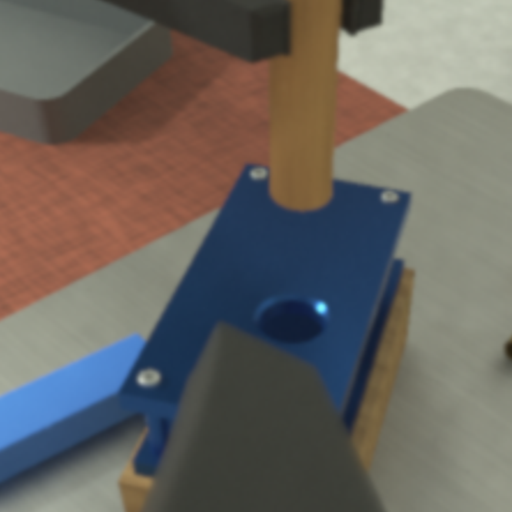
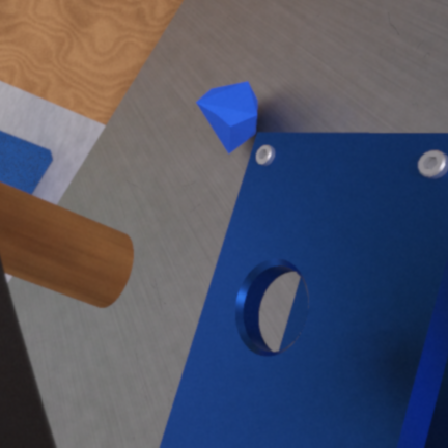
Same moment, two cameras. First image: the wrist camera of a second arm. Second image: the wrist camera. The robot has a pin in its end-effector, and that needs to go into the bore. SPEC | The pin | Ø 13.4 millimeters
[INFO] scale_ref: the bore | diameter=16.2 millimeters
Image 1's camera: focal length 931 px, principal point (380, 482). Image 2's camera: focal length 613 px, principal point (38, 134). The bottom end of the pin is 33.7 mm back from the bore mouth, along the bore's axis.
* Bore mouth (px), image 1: (292, 318)
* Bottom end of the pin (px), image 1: (301, 191)
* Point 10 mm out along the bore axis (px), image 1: (291, 285)
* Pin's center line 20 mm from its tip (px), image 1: (302, 106)
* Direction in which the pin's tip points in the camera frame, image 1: [-0.08, 0.60, 0.80]
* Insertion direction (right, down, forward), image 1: [-0.07, 0.64, 0.77]
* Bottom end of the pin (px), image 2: (111, 269)
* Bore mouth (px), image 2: (269, 306)
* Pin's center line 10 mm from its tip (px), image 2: (61, 250)
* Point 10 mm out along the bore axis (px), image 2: (228, 291)
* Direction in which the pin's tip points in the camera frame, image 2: [0.87, 0.39, 0.30]
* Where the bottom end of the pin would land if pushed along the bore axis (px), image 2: (259, 319)
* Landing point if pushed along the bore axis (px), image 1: (300, 311)

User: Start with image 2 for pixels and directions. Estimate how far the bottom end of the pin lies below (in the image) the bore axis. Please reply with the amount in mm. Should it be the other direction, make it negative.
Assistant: 3.0

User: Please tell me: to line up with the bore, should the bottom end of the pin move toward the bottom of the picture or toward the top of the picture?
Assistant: Up

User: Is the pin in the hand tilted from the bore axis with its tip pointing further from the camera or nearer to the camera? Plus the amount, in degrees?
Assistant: 1° nearer

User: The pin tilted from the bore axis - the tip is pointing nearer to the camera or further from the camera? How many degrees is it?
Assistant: 1° nearer

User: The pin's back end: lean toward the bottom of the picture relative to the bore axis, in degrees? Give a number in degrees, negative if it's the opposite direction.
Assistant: -2

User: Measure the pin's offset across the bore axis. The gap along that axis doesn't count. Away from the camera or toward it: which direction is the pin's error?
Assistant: Away from the camera.

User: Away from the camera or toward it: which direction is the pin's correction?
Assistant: Toward the camera.
